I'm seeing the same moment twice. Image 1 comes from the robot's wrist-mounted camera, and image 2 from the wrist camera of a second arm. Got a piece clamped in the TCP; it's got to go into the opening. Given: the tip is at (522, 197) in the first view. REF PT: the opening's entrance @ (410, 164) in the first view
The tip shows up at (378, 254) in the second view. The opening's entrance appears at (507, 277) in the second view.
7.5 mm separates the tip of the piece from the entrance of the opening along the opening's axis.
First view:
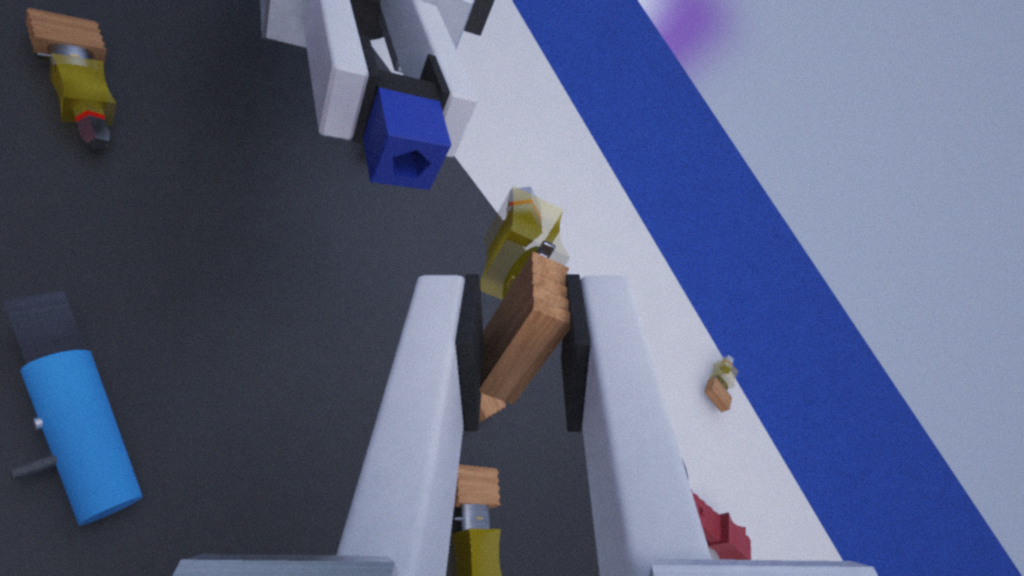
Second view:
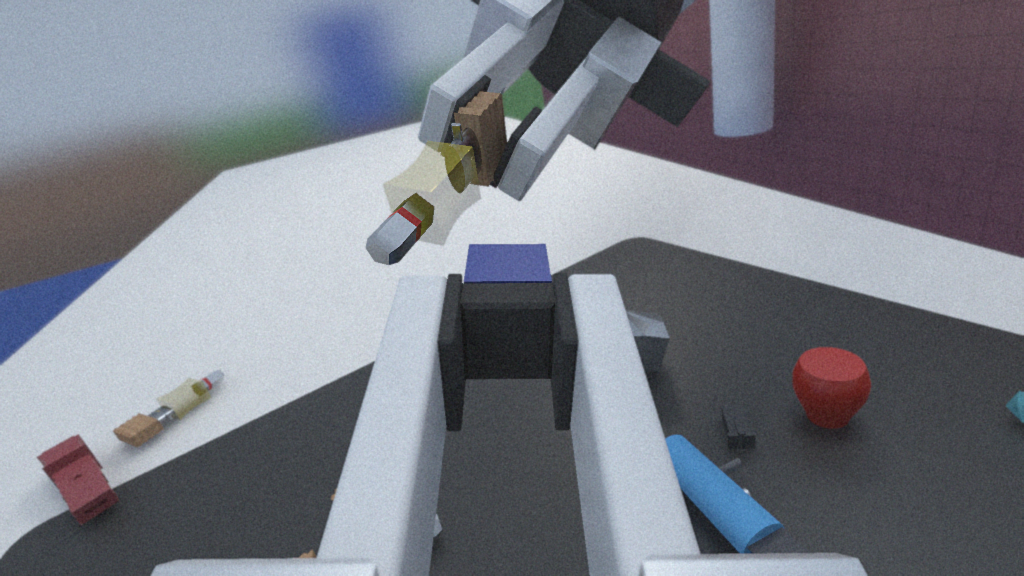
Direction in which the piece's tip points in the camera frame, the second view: [-0.40, 0.66, -0.64]

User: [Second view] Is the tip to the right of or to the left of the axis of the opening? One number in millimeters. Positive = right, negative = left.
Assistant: -28

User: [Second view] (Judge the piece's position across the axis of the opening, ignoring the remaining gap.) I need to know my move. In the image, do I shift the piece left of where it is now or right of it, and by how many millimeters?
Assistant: Right of it, 28 mm
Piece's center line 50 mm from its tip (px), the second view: (478, 144)
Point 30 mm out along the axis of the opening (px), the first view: (432, 266)

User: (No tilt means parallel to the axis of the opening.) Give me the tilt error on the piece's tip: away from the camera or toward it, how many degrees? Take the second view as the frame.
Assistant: Away from the camera, 23°
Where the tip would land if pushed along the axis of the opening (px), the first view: (515, 175)

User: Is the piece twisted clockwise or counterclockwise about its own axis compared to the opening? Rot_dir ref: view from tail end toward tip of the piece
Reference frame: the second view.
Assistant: Clockwise
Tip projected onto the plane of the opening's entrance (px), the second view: (370, 270)
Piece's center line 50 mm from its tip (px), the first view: (522, 316)
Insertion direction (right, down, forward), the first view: [-0.25, -0.84, 0.48]

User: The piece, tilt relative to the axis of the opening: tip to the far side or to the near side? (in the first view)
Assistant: Far side

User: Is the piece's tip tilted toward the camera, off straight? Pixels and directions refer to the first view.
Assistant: No.

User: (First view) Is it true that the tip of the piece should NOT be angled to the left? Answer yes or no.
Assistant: no

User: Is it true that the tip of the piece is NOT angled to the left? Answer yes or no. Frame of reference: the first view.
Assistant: yes
